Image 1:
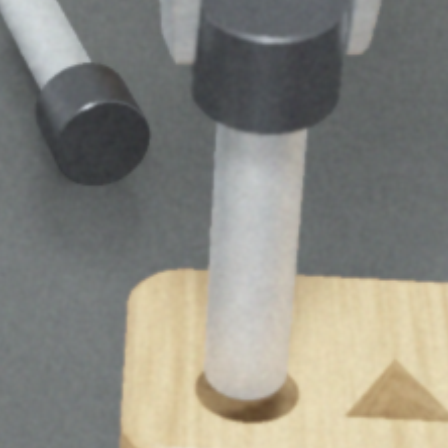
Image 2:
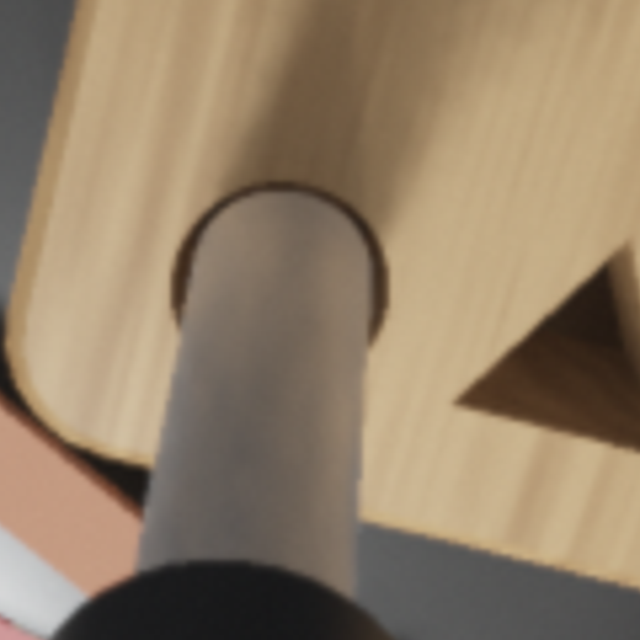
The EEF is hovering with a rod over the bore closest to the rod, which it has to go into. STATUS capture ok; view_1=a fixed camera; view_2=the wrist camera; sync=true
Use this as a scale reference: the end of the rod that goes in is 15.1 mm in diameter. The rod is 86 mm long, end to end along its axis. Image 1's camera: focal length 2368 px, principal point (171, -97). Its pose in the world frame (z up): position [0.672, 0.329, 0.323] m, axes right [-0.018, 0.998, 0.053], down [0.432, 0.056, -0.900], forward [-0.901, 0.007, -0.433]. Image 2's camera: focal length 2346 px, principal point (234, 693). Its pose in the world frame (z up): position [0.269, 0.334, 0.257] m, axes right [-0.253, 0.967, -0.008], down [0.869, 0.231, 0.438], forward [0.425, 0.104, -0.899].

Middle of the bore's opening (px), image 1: (247, 390)
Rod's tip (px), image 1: (245, 368)
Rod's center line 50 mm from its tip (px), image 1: (259, 159)
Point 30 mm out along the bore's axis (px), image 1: (258, 251)
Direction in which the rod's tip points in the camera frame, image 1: [-0.03, 0.82, 0.58]
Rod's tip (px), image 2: (282, 275)
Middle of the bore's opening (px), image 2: (280, 291)
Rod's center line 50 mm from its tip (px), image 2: (243, 591)
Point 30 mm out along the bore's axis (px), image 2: (283, 404)
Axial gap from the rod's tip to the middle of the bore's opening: 3.2 mm
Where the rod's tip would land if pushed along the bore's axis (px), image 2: (281, 264)
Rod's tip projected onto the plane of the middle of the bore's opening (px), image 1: (244, 382)
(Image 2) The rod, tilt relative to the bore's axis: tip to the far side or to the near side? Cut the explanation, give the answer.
Near side
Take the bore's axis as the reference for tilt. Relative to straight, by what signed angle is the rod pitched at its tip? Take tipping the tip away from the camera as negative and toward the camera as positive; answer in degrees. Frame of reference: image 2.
+9°
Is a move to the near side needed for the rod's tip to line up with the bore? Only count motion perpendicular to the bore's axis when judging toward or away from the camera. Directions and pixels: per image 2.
No
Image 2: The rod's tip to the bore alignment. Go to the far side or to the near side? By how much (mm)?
Far side, 2.3 mm
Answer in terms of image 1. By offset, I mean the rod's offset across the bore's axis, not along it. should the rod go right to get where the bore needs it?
yes
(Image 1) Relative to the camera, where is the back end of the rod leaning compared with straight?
Toward the camera
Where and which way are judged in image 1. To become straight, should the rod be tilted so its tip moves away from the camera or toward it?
It should be tilted so its tip moves toward the camera.
